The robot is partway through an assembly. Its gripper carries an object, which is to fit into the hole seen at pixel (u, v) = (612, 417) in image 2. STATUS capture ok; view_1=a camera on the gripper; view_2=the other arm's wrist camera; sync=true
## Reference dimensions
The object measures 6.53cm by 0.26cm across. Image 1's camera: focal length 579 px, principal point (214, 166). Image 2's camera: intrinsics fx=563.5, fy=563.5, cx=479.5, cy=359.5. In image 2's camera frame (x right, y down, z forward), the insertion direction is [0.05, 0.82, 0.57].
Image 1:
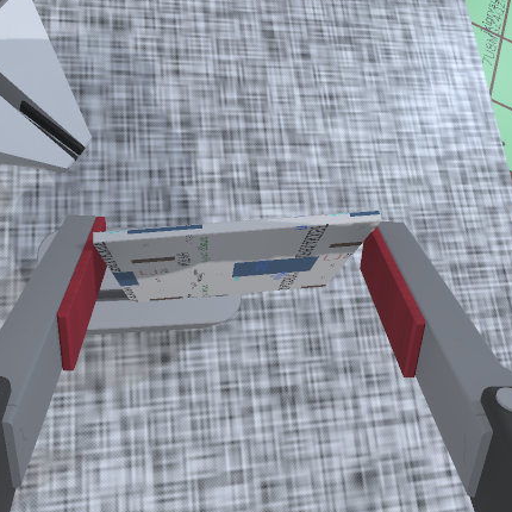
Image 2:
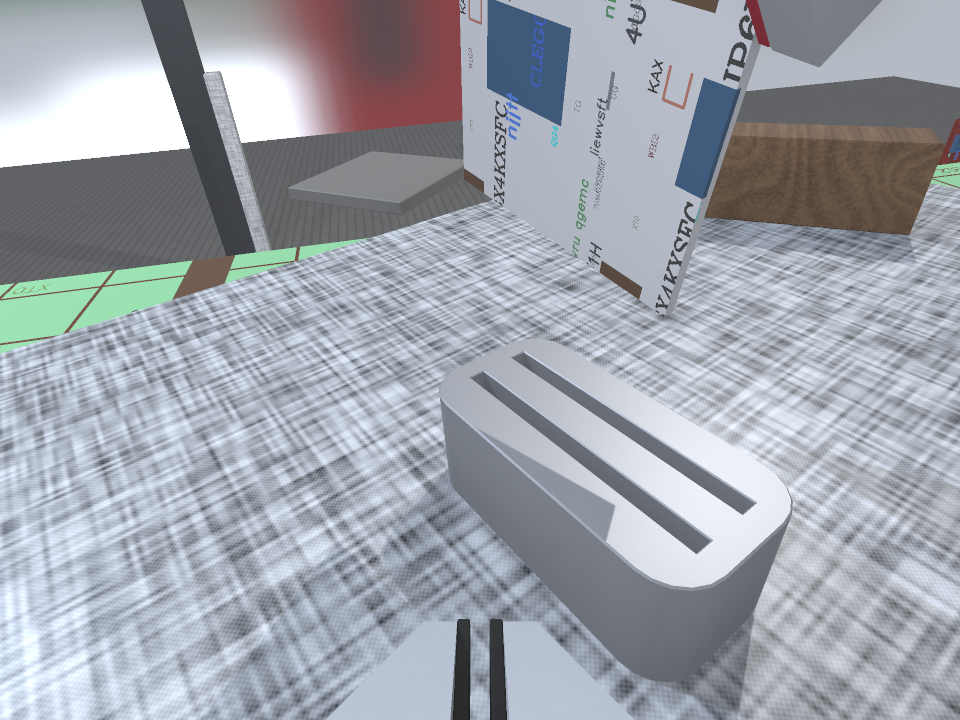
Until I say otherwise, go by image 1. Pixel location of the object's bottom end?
(228, 290)
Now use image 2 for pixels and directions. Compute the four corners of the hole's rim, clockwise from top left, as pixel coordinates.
(511, 357), (523, 351), (755, 502), (742, 513)
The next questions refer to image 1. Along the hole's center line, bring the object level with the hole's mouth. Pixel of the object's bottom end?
(207, 302)
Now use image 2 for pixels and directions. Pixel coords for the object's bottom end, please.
(554, 237)
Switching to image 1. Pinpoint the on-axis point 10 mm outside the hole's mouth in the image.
(145, 290)
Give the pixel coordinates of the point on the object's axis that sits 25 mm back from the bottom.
(231, 273)
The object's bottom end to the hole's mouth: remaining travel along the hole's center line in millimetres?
34 mm
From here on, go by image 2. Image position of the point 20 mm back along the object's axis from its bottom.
(563, 152)
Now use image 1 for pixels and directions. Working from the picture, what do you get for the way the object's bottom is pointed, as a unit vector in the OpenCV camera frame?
[-0.01, 0.40, 0.92]
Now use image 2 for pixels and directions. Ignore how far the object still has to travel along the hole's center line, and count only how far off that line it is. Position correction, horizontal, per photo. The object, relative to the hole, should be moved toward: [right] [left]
Right
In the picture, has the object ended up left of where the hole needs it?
Yes
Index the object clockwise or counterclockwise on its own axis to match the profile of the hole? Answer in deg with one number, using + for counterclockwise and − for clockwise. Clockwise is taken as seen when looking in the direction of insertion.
0
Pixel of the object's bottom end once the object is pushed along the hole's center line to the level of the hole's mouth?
(551, 361)
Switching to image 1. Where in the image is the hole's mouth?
(142, 293)
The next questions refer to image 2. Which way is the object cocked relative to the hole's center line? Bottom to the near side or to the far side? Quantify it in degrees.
11° to the far side
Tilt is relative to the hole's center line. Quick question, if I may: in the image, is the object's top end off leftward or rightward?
It is off 5° rightward.
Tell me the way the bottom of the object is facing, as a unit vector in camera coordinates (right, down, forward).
[0.00, 0.68, 0.73]
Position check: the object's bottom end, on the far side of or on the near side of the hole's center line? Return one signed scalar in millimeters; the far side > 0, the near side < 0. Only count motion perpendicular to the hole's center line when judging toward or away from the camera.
20
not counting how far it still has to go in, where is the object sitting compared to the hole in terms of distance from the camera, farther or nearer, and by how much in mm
farther, 20 mm
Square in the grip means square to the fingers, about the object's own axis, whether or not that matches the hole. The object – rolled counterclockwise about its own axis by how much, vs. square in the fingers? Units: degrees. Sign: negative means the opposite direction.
6
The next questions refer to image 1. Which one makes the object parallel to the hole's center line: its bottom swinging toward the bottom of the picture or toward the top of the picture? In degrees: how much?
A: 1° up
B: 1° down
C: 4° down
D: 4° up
D
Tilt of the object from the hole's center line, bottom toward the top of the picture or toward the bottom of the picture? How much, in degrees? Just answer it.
4° down
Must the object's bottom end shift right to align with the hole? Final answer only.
no
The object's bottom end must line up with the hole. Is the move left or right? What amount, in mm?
25 mm left
